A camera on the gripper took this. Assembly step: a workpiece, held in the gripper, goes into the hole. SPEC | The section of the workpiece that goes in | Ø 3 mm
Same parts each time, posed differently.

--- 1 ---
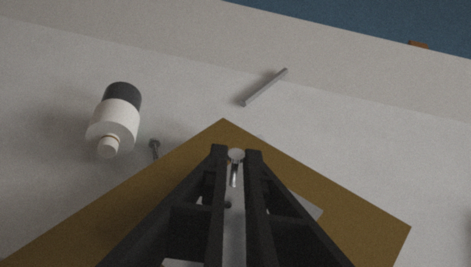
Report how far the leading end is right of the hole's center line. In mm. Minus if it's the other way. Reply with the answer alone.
1

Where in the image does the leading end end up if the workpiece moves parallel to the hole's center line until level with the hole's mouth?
(230, 192)

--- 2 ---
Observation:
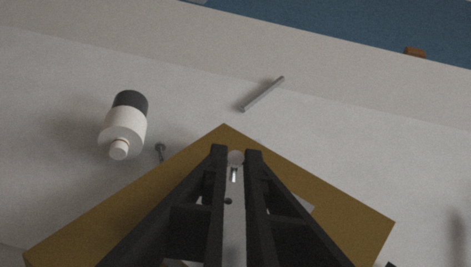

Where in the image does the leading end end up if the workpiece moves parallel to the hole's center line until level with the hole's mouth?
(227, 205)

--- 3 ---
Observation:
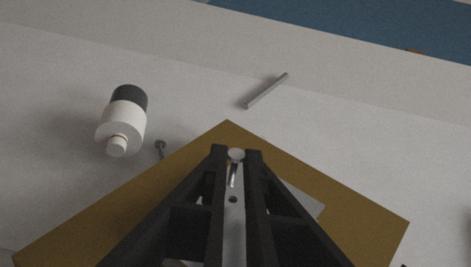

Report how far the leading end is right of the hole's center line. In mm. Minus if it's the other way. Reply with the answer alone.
-2

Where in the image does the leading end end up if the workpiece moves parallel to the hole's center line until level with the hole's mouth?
(227, 197)
